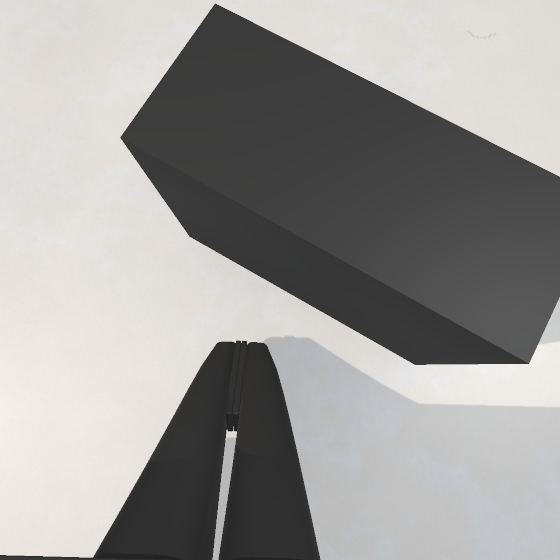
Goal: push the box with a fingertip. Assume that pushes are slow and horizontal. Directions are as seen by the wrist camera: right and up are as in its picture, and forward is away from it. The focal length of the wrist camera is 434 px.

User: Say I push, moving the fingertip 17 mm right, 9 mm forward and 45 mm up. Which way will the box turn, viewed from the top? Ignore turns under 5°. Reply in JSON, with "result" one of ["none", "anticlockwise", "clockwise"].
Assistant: {"result": "clockwise"}
